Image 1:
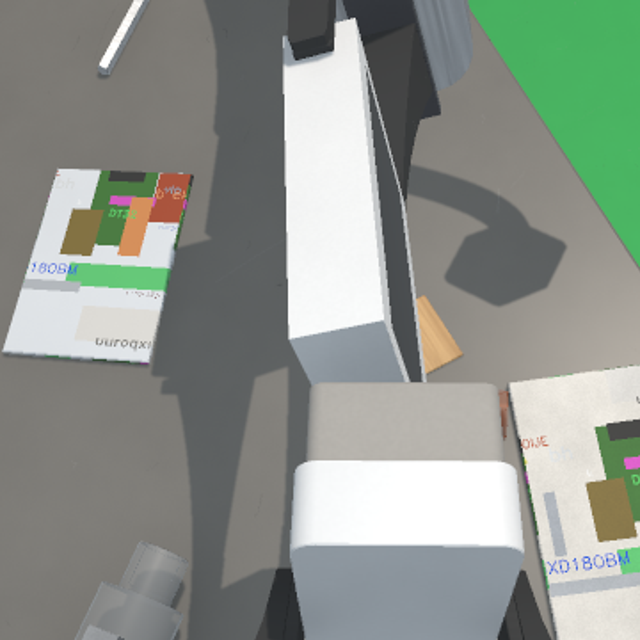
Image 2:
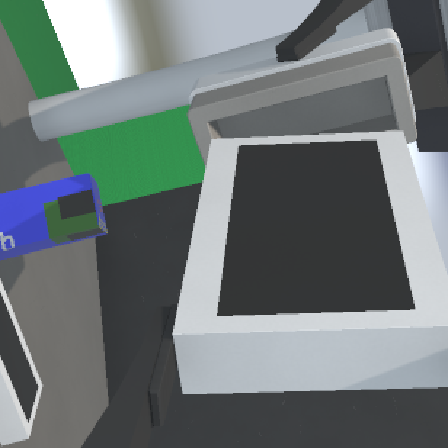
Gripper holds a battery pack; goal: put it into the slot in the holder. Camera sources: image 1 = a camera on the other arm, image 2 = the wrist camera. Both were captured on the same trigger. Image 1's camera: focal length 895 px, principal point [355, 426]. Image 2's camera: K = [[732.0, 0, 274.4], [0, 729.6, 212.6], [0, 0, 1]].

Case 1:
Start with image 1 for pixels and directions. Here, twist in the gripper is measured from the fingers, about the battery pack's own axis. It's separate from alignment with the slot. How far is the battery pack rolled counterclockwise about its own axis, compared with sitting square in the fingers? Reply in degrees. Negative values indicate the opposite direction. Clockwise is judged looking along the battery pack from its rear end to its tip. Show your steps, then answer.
Across its tip, its midline runs from [331, 425] to [415, 410]
Square in the fingers, that would run from [332, 427] to [414, 409]
So it's rolled about 3° counterclockwise
So: 3
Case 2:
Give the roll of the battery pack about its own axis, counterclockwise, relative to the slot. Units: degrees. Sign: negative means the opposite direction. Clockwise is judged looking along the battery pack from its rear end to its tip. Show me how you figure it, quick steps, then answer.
Across its tip, its midline runs from [331, 425] to [415, 410]
Matched to the slot, that would run from [330, 420] to [415, 416]
So it's rolled about 13° clockwise
So: -13
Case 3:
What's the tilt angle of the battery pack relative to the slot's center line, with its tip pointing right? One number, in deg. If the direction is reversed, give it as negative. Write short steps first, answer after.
Tip at [373, 418]
50 mm back along its center line: [357, 230]
If it were straight, that would be at [374, 229]
The difference has a component of 16.2 px left
At about 4.53 px/mm, that's 16.2 / 4.53 = 3.6 mm
Its rear end leans asin(3.6 / 50) = 4° that way, so its tip points right
So: 4
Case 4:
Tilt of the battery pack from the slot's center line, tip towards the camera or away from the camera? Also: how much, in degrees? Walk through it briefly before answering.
Tip at [373, 418]
50 mm back along its center line: [357, 230]
If it were straight, that would be at [374, 229]
The difference has a component of 0.0 px towards the camera
At about 3.32 px/mm, that's 0.0 / 3.32 = 0.0 mm
Its rear end leans asin(0.0 / 50) = 0° that way
So: 0 degrees
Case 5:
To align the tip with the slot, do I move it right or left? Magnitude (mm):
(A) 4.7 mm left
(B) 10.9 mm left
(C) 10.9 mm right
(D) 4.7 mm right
D
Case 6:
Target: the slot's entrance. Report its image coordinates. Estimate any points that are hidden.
[398, 491]
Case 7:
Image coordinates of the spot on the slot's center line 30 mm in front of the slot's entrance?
[397, 359]
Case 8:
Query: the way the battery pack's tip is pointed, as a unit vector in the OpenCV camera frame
[0.06, 0.83, -0.55]
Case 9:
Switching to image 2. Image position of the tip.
[307, 159]
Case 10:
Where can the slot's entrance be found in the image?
[302, 126]
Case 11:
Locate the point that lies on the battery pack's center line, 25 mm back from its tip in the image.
[309, 203]
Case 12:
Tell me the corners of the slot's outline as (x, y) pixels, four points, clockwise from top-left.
[207, 123], [385, 77], [397, 129], [224, 171]
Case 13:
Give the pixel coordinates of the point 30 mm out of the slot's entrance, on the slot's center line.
[302, 166]
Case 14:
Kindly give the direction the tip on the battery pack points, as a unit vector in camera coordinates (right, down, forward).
[0.01, -0.53, 0.85]
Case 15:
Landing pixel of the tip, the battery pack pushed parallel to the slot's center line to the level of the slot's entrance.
[307, 139]
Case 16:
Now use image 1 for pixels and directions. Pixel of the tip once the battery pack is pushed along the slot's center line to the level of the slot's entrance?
[372, 490]
